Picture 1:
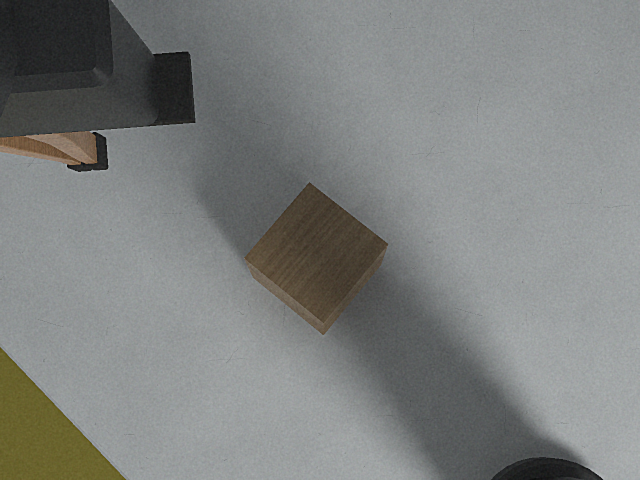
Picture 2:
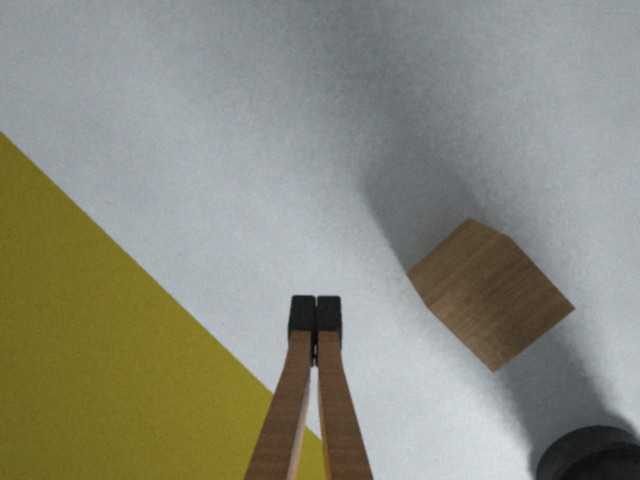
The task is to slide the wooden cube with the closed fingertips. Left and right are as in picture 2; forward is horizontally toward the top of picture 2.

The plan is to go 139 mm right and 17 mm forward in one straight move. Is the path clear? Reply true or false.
true
